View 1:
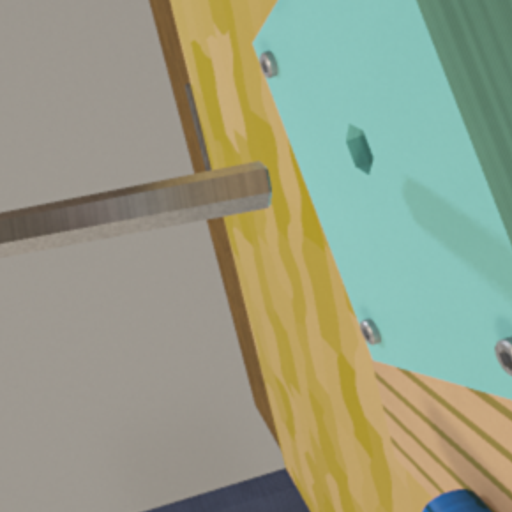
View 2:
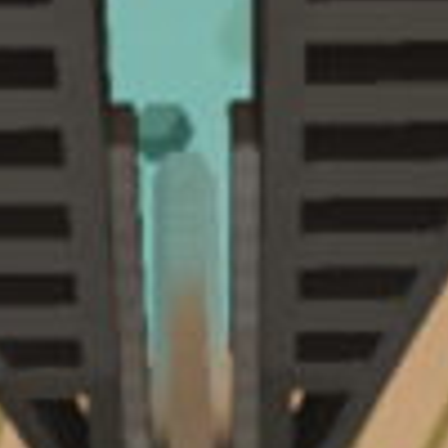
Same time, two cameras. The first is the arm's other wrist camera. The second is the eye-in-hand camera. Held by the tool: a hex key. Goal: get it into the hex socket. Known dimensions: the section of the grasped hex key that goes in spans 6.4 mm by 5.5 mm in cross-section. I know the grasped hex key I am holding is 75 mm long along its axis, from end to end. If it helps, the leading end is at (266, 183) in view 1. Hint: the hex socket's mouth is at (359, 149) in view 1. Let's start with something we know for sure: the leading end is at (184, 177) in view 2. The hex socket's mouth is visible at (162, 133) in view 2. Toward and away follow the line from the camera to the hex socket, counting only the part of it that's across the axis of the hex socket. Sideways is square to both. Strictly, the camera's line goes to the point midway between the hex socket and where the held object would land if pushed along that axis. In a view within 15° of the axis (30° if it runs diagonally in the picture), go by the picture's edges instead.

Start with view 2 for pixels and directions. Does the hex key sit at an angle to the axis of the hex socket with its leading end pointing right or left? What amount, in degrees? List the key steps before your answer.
Leading end at (184, 177)
30 mm back along its center line: (188, 318)
If it were straight, that would be at (249, 308)
The difference has a component of 59.7 px left
At about 11.67 px/mm, that's 59.7 / 11.67 = 5.1 mm
Its rear end leans asin(5.1 / 30) = 10° that way, so its leading end points right
Answer: Right, 10 degrees
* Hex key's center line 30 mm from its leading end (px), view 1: (42, 227)
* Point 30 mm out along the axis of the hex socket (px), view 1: (134, 232)
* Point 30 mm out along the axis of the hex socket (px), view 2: (221, 250)
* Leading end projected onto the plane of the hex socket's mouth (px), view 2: (162, 134)
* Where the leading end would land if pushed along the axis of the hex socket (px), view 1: (358, 149)
